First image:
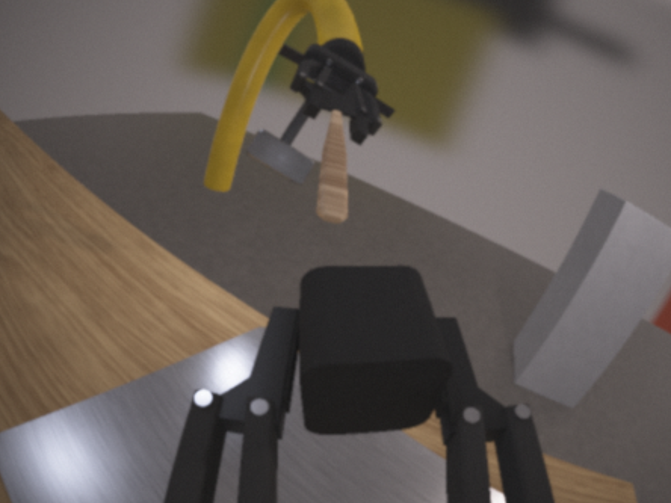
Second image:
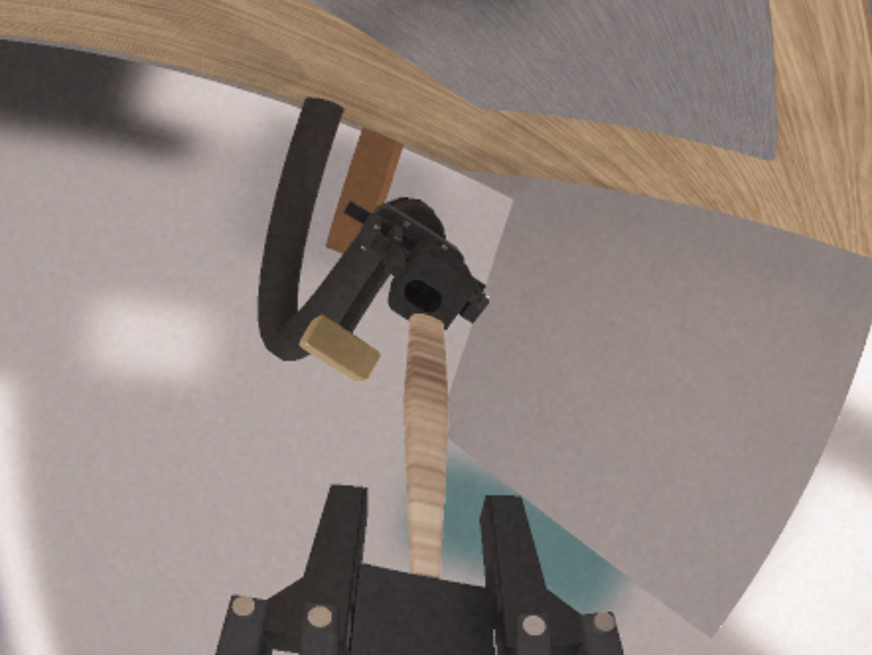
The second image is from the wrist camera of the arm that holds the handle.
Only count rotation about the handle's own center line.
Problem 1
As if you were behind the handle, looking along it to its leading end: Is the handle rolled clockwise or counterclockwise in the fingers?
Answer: clockwise
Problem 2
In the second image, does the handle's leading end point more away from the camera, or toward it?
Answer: away
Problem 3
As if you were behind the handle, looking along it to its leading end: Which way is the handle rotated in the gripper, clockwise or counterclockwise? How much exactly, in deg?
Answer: clockwise, 14.9°
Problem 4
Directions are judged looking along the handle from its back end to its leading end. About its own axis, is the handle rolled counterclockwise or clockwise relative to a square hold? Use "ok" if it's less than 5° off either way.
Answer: clockwise
